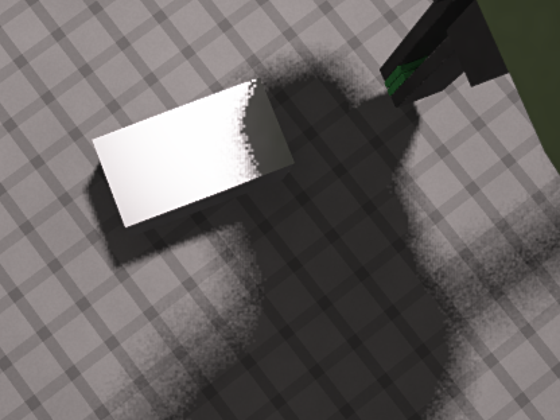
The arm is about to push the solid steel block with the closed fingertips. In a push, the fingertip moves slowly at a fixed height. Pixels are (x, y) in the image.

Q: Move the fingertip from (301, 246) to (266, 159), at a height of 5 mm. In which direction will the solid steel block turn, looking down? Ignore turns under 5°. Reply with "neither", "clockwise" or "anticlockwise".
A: anticlockwise
